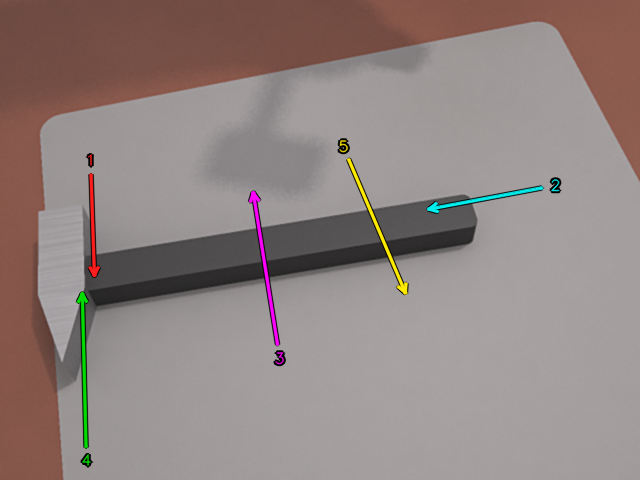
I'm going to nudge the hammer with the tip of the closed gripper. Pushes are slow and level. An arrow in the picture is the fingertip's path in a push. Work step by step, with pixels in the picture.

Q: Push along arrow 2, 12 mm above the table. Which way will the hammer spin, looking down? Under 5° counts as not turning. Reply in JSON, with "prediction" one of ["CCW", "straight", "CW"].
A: Center of mass: [96, 273]
Path: [541, 187] to [429, 209]
Looking along the push, its line passes 1 mm right of the center of mass.
That leaves almost no lever to turn it.
Answer: {"prediction": "straight"}
